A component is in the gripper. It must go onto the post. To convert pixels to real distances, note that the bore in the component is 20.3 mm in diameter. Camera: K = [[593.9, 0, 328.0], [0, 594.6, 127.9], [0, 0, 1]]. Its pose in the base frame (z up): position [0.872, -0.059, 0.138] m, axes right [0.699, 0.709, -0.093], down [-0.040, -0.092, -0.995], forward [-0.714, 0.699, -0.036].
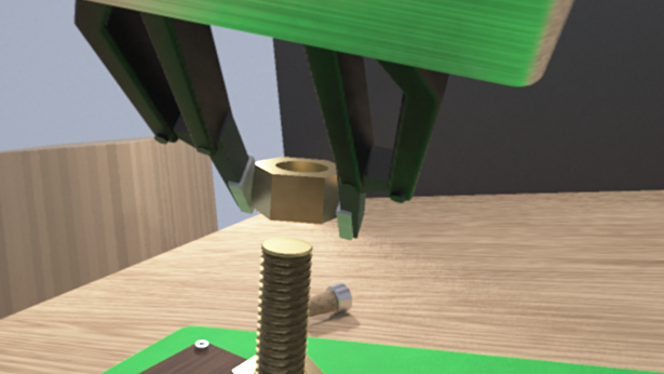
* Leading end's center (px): (299, 210)
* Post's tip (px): (287, 245)
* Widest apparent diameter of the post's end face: 49 px
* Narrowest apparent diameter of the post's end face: 16 px
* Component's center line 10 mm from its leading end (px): (300, 184)
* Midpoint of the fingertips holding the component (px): (300, 210)
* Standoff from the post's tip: 11.8 mm
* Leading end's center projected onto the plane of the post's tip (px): (297, 240)
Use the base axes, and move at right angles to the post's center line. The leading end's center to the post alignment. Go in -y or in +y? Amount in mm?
6.5 mm -y
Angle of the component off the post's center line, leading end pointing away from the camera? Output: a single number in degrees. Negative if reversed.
0
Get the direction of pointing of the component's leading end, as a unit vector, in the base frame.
[-0.19, -0.05, -0.98]
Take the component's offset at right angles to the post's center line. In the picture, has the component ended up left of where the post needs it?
No
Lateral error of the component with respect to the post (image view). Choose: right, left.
Right
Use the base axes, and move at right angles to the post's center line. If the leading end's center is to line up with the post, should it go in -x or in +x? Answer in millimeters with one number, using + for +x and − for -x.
1.7
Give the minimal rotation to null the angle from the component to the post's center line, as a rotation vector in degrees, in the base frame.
[0, -1, 0]
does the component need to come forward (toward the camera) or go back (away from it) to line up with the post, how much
forward, 5.6 mm
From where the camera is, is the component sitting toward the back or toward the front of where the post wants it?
back
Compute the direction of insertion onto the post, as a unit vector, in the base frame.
[-0.18, -0.04, -0.98]
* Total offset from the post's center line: 6.7 mm
